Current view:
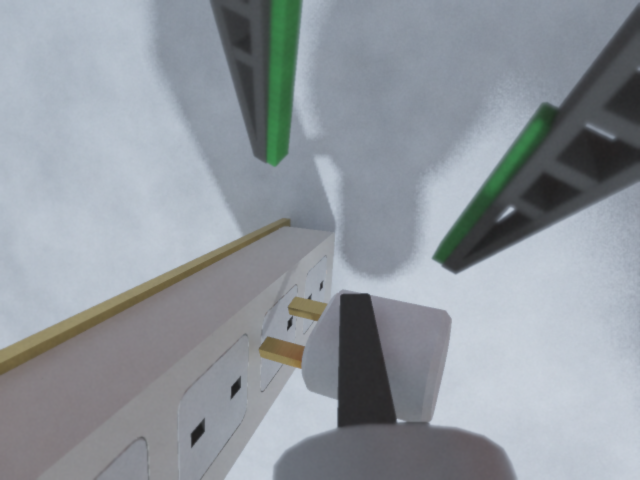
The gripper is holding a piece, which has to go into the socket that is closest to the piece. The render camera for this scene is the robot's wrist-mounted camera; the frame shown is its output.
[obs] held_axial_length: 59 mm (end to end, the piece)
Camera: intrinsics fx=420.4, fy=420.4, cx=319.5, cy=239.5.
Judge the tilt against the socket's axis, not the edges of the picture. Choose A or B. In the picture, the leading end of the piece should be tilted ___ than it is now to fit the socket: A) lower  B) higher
A
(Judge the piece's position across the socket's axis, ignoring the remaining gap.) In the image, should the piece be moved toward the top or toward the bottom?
Bottom
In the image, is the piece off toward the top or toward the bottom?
Top
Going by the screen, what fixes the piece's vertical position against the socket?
Bring it lower
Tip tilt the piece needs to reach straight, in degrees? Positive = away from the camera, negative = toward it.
-7.4°
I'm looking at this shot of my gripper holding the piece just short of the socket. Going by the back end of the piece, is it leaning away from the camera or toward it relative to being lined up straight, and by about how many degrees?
Toward the camera, 7.4°
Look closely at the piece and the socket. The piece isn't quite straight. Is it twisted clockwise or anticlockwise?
anticlockwise
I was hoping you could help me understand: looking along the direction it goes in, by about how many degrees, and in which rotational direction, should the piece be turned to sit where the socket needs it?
21.5° clockwise
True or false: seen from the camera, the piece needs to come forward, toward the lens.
False
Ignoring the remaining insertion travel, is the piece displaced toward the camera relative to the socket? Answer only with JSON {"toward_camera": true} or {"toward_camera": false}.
{"toward_camera": true}
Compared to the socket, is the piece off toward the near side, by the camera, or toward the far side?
Toward the near side, 15.7 mm.
